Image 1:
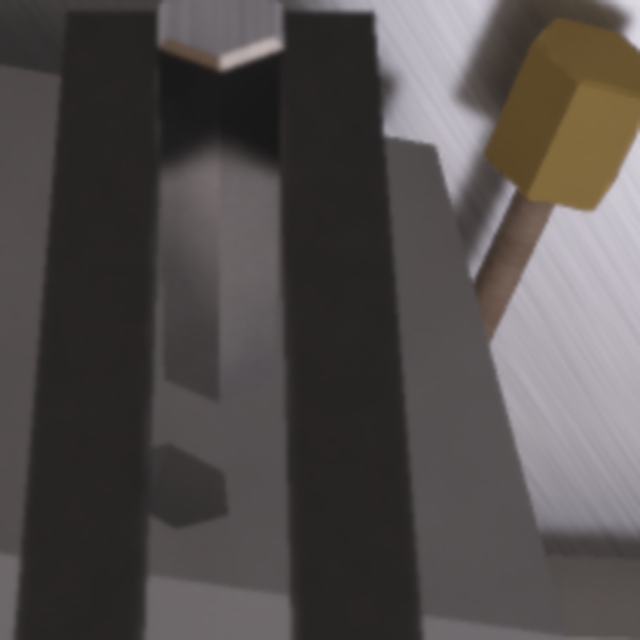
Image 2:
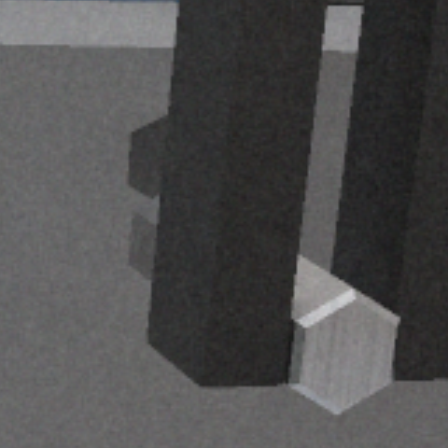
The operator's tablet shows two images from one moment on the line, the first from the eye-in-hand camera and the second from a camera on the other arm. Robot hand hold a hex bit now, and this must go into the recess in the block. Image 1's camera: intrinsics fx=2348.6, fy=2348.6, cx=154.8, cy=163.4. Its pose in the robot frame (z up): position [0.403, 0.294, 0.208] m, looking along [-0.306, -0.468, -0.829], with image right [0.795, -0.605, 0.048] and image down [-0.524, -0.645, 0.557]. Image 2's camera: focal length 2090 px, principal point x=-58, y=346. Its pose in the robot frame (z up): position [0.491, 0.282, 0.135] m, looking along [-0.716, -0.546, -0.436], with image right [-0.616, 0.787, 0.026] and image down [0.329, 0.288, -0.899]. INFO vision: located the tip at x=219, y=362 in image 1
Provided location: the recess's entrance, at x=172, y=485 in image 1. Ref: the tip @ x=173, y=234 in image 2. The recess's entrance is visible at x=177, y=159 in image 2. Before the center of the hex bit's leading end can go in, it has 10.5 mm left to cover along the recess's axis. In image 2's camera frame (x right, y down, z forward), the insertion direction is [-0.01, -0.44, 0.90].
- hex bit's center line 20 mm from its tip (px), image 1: x=219, y=172
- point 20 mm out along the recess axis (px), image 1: x=237, y=288
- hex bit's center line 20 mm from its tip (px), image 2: x=267, y=299
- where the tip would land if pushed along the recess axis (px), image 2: x=160, y=191
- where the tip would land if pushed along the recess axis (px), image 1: x=186, y=461

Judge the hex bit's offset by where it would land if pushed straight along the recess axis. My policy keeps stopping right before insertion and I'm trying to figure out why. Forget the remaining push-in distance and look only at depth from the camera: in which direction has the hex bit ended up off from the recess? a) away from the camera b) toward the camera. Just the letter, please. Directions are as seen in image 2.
a

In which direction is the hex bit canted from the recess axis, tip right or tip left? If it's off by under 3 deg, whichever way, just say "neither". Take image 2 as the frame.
left

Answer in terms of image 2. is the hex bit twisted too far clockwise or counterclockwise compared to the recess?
clockwise

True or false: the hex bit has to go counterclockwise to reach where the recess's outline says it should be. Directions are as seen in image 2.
True.

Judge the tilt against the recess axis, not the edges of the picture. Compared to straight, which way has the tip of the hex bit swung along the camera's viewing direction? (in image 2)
Away from the camera

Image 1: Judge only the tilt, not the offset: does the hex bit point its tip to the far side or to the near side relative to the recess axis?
far side

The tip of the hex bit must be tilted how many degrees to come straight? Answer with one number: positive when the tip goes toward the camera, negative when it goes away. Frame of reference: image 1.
+11°

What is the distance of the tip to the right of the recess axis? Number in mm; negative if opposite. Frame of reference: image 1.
0.5
